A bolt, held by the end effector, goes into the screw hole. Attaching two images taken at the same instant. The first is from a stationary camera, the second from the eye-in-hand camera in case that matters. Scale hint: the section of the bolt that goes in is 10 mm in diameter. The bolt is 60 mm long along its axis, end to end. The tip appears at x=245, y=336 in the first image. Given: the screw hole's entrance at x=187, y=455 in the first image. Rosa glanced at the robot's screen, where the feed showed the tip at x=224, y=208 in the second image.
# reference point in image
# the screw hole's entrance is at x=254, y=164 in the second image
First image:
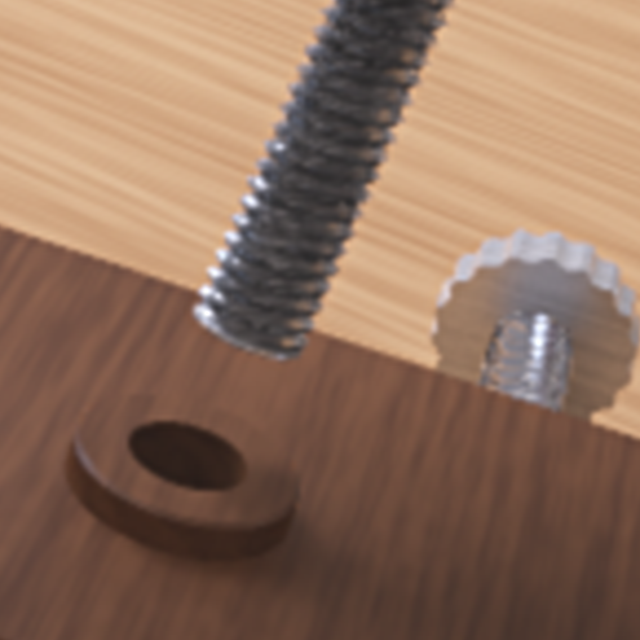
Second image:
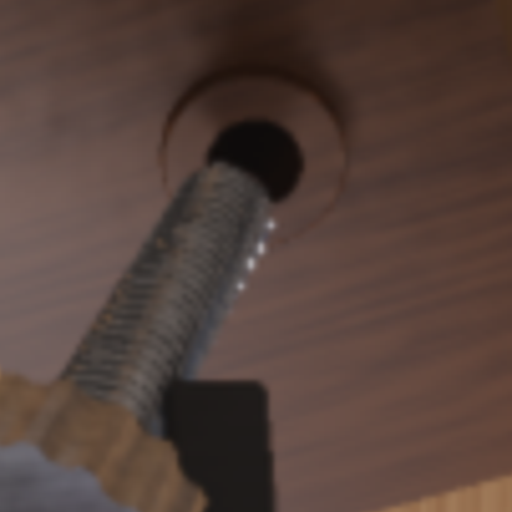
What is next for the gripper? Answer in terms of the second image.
Tilt the bolt's tail end 14° to the right, pivoting on its tip. Move the bolt 0.33 cm to the right and 0.07 cm further from the camera. Then push it straight in.
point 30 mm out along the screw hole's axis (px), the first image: x=279, y=153
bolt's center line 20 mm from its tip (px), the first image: x=337, y=123
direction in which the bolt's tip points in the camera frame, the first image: [-0.32, 0.91, 0.27]
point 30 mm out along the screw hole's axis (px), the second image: x=265, y=306
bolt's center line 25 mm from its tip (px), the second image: x=155, y=331
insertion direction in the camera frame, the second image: [0.09, -0.46, 0.88]
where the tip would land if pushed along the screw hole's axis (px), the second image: x=222, y=160
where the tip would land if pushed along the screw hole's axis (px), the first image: x=212, y=445
